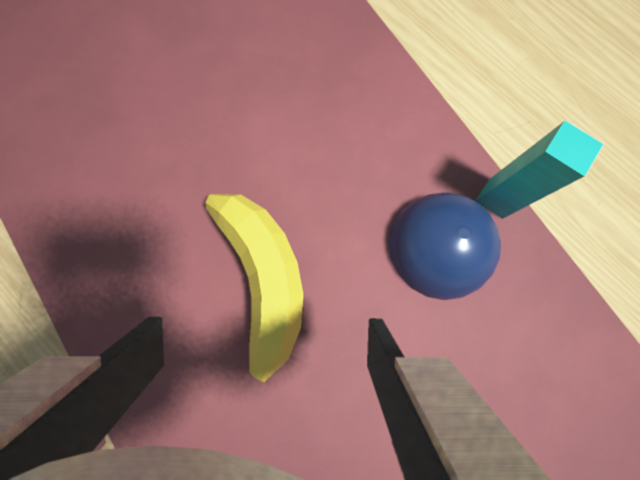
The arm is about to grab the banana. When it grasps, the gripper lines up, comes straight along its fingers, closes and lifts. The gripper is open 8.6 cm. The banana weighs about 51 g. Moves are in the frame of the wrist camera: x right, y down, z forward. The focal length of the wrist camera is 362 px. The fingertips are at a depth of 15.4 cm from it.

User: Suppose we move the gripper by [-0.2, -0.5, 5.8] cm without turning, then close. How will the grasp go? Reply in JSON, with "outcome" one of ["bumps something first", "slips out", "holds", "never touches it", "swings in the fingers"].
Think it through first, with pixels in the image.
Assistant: Open fingertips: [204, 304] and [351, 306]
Their height above the table: 1.1 cm
Way in: clear.
The fingers overlap it by 1.8 cm from their tips.
Width at the pads: 2.8 cm
Once gripped, the pads press on it about 5° from head-on.
Weight: about 51 g
Center of mass: [263, 272]
The pads can hold that.
Answer: {"outcome": "holds"}

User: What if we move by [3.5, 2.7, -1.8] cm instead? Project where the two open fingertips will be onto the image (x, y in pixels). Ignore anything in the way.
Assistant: [237, 427] and [465, 426]

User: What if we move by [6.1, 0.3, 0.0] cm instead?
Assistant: [308, 347] and [508, 348]
